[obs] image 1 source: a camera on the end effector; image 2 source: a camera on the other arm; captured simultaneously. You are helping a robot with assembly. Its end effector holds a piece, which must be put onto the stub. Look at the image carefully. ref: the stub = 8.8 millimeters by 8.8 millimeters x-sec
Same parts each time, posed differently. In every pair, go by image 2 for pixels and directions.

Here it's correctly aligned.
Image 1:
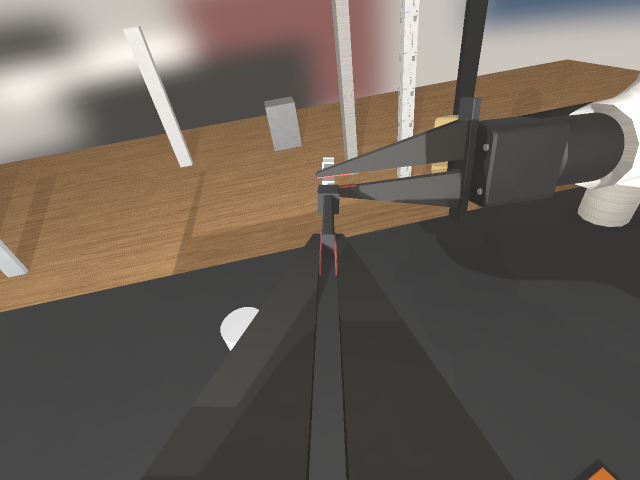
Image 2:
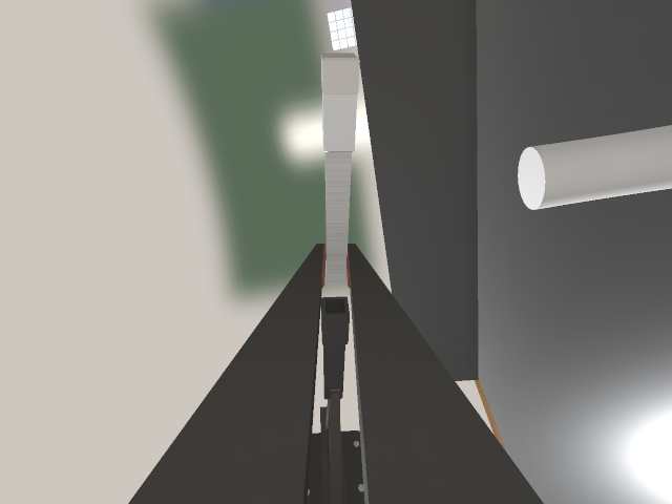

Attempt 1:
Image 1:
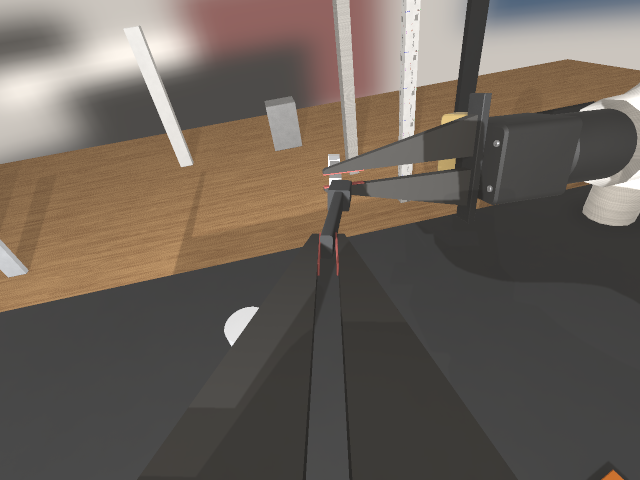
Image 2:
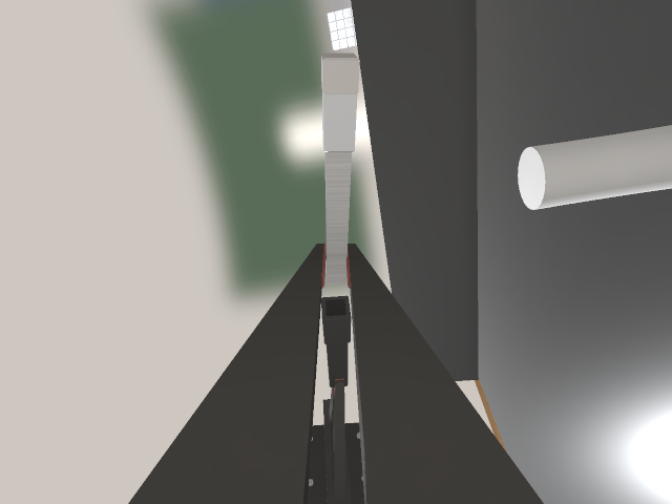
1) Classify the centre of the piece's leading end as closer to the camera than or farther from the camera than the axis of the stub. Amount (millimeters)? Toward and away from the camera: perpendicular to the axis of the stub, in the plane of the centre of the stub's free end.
3.8 mm closer
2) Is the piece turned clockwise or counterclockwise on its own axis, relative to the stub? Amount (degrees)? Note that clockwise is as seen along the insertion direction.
0 degrees
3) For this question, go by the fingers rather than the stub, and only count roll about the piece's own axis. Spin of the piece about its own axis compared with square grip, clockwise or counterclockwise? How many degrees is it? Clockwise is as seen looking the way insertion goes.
0 degrees

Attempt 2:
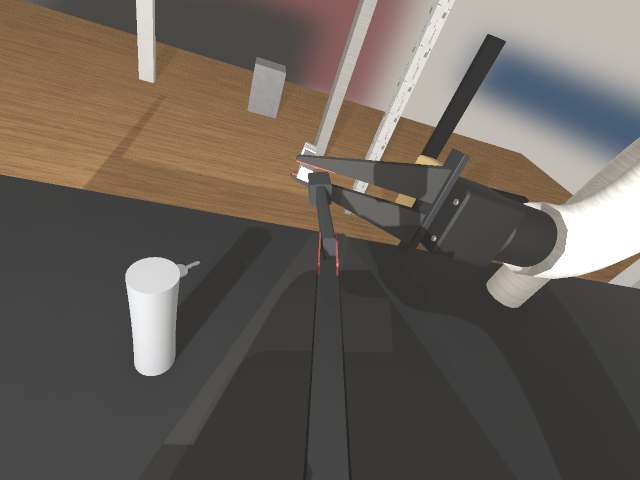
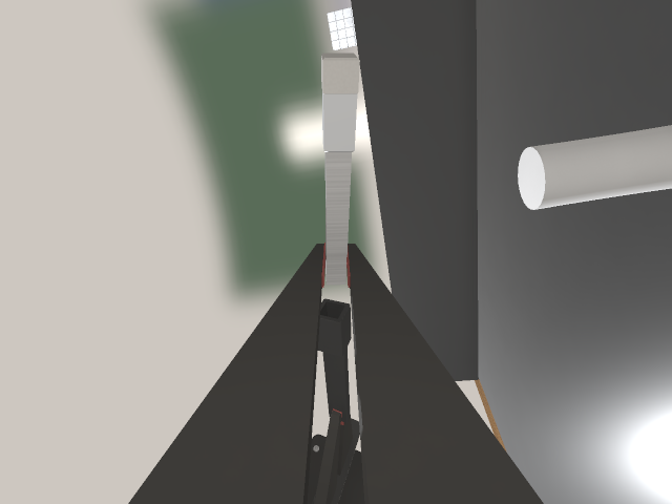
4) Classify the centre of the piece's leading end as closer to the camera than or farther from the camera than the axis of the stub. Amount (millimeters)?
9.8 mm closer
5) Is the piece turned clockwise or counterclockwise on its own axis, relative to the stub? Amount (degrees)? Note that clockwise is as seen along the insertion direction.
25 degrees counterclockwise
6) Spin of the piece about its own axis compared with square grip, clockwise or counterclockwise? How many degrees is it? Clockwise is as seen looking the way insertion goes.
0 degrees

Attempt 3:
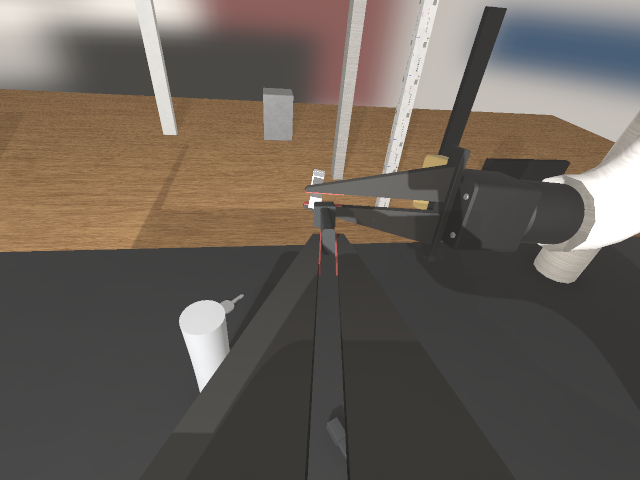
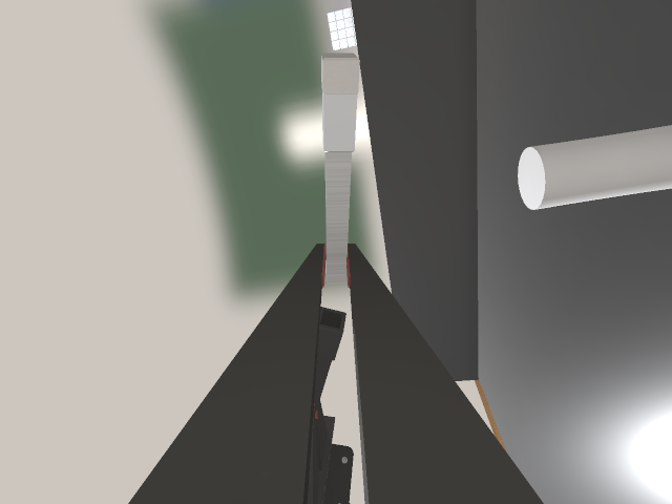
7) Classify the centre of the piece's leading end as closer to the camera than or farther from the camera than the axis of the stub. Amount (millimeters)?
6.9 mm closer
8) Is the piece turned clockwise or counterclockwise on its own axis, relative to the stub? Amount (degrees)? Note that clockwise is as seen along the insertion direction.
12 degrees counterclockwise
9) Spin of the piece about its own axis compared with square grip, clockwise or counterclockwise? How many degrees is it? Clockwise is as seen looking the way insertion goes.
0 degrees

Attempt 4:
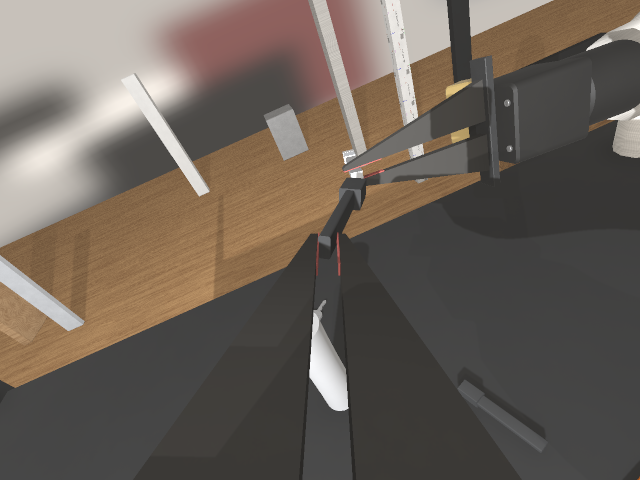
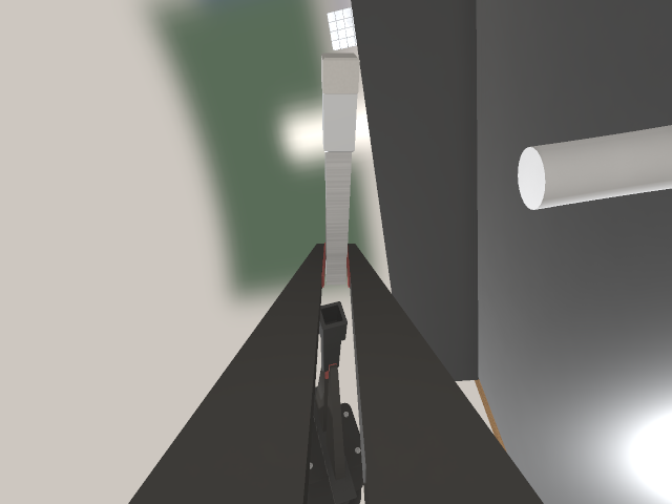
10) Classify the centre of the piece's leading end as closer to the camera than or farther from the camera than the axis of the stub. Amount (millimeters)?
3.6 mm farther
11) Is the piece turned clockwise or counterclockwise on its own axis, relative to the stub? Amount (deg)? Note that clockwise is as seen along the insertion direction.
13 degrees clockwise
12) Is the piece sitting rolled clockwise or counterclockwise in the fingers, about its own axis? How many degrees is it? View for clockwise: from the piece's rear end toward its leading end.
0 degrees
